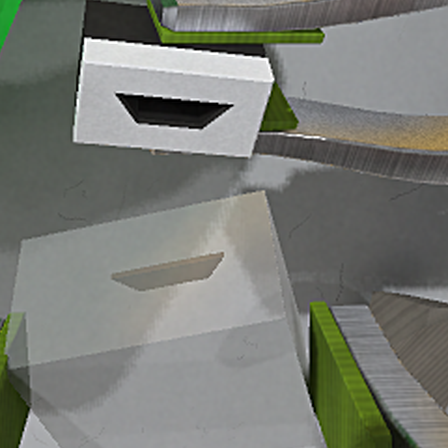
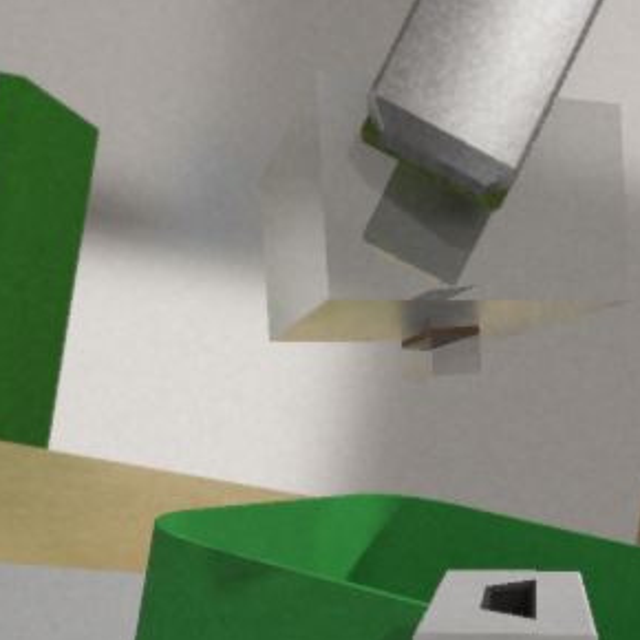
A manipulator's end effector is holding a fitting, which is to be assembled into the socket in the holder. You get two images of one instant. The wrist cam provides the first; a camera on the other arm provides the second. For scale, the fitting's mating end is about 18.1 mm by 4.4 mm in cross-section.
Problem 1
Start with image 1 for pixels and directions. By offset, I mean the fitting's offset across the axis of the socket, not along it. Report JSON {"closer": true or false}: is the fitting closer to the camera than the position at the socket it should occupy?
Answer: {"closer": false}
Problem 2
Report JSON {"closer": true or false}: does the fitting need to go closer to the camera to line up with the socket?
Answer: {"closer": true}
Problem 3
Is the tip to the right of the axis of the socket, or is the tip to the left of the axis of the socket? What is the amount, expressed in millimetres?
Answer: left, 2.8 mm
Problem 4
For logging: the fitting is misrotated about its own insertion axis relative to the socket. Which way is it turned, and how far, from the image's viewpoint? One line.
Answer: counterclockwise 25 degrees
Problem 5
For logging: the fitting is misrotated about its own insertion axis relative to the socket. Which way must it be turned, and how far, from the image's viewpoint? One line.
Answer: clockwise 25 degrees
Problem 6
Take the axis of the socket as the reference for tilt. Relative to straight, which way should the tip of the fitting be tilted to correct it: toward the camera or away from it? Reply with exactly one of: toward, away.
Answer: away
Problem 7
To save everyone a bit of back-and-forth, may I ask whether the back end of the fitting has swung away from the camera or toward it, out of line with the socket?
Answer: Away
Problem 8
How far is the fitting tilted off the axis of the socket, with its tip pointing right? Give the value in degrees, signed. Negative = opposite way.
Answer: 3
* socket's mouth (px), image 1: [172, 112]
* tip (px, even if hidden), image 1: [169, 250]
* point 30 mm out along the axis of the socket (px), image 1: [186, 232]
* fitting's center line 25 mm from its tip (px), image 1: [174, 393]
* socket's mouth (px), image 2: [509, 597]
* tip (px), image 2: [435, 379]
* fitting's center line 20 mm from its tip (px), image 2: [426, 208]
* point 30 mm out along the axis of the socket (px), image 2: [510, 341]
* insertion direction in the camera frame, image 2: [0.00, 1.00, 0.04]
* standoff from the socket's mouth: 25.6 mm
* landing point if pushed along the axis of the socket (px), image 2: [435, 595]
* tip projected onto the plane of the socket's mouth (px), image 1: [160, 149]
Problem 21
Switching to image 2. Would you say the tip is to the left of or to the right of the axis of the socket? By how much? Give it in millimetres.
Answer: left, 8.7 mm
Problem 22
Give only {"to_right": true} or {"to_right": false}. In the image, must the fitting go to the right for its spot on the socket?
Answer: {"to_right": true}
